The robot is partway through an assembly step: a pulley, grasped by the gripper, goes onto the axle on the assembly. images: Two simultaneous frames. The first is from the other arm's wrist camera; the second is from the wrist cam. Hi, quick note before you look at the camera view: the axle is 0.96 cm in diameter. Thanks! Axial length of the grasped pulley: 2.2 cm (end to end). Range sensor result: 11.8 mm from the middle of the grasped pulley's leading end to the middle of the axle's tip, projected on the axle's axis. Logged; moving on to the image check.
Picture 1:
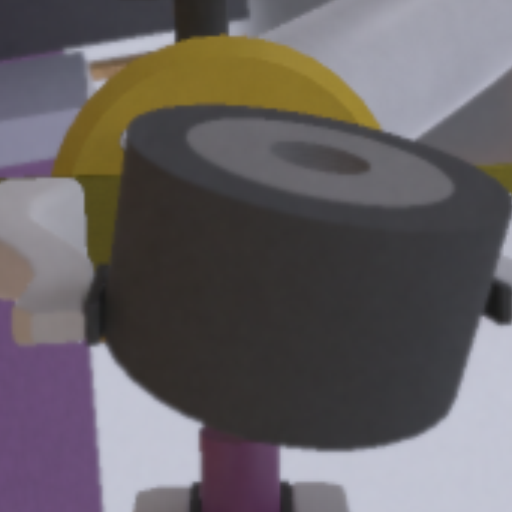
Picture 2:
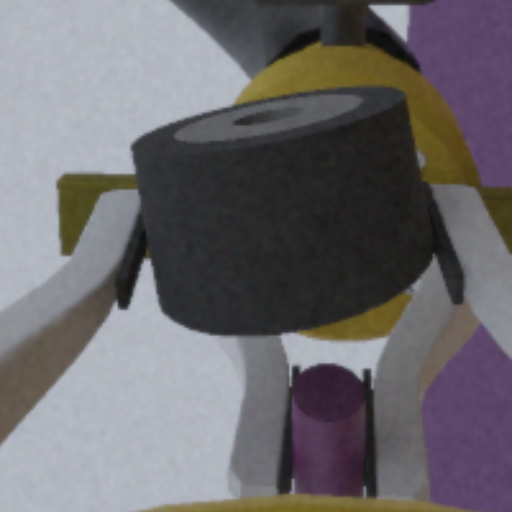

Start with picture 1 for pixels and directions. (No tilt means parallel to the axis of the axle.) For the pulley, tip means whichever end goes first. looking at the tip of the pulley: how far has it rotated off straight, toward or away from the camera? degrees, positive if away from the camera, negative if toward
+15°
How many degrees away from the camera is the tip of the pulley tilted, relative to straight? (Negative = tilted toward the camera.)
15°
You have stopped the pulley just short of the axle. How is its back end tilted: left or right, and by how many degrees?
Right, 11°
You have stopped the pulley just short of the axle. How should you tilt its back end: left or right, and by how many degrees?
Left, 11°
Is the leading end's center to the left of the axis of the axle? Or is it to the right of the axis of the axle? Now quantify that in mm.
Right, 4.8 mm
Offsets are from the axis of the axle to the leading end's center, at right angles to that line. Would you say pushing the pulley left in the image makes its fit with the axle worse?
No
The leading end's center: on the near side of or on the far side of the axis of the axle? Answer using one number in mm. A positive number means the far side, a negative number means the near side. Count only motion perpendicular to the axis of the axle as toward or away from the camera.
-8.3
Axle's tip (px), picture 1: (238, 430)
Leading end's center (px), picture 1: (278, 348)
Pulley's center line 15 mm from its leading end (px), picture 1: (306, 220)
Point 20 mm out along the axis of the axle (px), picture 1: (234, 264)
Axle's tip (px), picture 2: (328, 391)
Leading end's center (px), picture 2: (297, 271)
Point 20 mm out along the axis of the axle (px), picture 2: (328, 259)
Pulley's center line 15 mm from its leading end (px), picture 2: (277, 163)
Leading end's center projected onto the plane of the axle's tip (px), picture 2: (298, 342)
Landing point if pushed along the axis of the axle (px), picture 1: (281, 453)
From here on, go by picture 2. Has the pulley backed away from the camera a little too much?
Yes
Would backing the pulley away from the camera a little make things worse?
Yes
